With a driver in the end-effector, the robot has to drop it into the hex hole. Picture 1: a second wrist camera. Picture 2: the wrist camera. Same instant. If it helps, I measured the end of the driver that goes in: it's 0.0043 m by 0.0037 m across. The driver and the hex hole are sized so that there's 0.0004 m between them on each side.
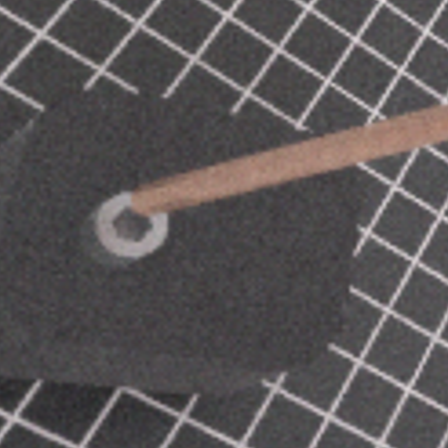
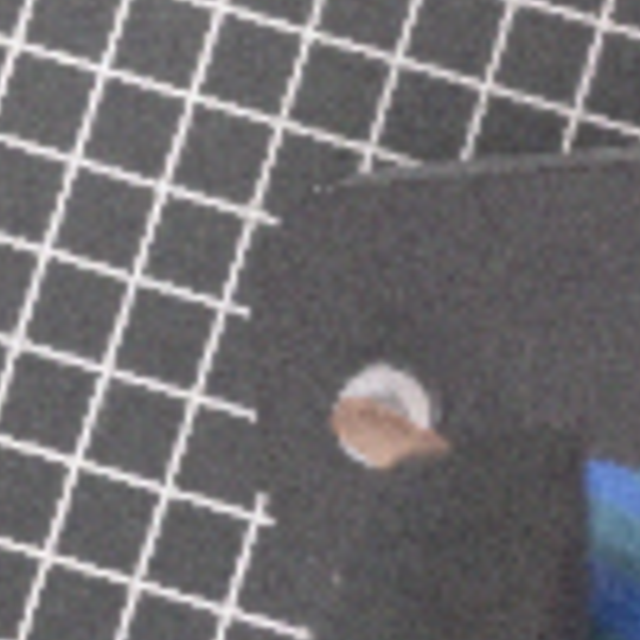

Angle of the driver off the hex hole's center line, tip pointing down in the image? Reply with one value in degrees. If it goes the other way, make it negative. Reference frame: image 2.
4
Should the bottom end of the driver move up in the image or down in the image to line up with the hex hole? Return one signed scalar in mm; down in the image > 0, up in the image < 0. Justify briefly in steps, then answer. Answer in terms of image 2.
Tip at (353, 418), hex hole at (382, 417)
Gap along the axis ≈ 6.9 mm
Pushed straight in, it lands at (367, 405)
Its miss has a component of 12.1 px up in the image
Scale that way ≈ 11.01 px/mm
Offset = 12.1 / 11.01 = 1.1 mm
Answer: 1.1
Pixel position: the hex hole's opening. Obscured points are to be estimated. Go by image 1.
(132, 224)
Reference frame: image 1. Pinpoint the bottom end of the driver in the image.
(143, 201)
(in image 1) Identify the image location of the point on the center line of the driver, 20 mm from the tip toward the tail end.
(258, 171)
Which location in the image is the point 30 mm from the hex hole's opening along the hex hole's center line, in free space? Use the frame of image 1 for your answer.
(222, 166)
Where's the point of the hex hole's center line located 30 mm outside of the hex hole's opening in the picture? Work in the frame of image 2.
(318, 484)
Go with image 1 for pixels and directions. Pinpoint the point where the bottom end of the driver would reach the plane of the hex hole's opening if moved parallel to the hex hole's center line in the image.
(124, 213)
